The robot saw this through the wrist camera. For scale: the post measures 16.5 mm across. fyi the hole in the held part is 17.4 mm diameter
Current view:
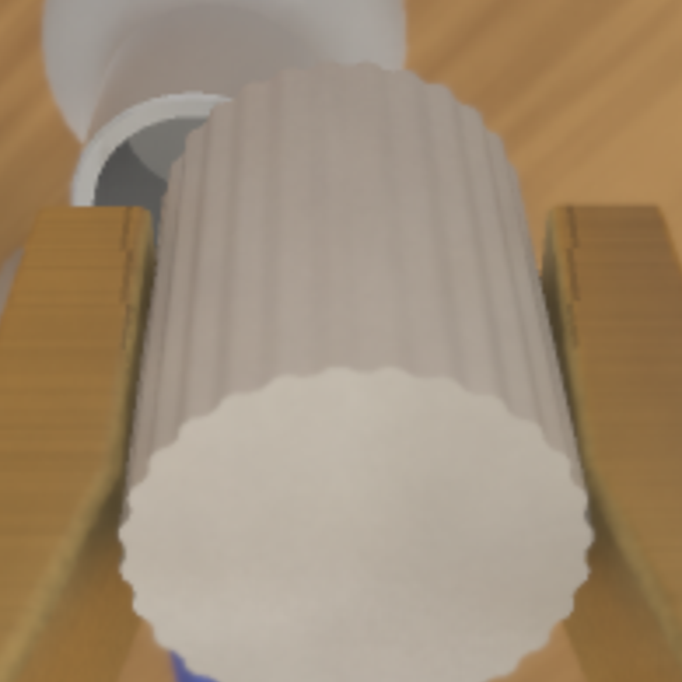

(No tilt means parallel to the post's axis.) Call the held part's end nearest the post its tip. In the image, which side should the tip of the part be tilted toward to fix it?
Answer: Right
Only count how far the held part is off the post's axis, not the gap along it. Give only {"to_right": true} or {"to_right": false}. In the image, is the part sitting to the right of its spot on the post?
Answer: {"to_right": true}
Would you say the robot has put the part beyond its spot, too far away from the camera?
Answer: No
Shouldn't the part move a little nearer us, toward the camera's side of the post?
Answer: No
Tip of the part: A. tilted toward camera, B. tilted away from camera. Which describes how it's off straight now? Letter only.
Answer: A
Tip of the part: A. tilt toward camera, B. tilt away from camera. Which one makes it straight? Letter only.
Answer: B
